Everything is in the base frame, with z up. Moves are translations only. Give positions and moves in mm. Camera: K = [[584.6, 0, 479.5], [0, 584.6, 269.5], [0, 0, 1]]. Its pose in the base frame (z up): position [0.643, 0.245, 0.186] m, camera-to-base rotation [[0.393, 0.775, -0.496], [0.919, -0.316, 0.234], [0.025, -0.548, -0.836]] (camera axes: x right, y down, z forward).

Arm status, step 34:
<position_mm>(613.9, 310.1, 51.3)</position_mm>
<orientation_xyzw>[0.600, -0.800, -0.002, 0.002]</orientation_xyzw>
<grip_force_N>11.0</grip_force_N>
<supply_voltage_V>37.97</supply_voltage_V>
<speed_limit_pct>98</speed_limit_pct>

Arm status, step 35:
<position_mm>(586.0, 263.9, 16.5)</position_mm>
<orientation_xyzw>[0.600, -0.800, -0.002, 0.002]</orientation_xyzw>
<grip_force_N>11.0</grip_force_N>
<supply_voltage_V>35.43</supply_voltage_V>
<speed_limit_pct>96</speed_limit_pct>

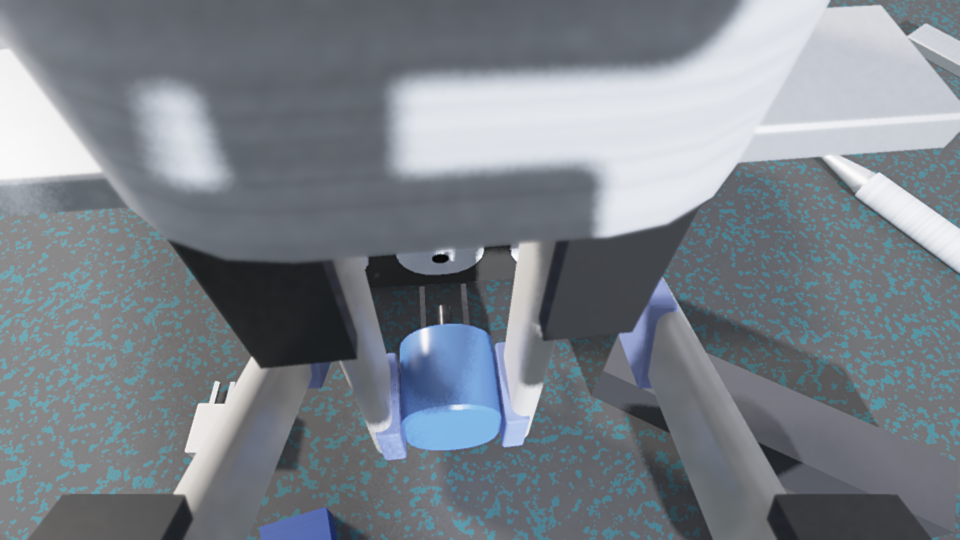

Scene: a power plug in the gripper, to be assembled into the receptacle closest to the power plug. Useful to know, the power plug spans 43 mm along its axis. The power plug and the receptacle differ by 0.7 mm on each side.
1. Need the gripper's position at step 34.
(613.9, 310.1, 51.3)

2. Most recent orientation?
[0.600, -0.800, -0.002, 0.002]

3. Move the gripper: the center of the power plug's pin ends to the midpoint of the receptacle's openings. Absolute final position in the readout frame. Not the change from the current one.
(567.7, 269.8, 16.5)
